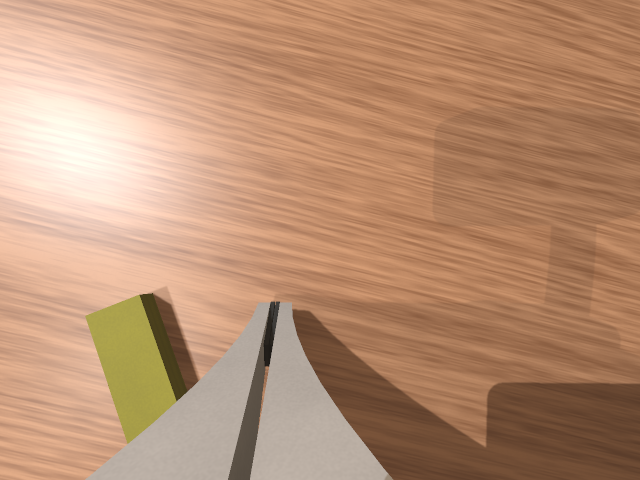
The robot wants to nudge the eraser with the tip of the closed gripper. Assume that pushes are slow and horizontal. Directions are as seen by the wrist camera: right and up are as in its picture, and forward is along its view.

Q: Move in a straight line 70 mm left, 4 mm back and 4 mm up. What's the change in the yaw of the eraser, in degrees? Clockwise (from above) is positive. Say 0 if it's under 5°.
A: -41
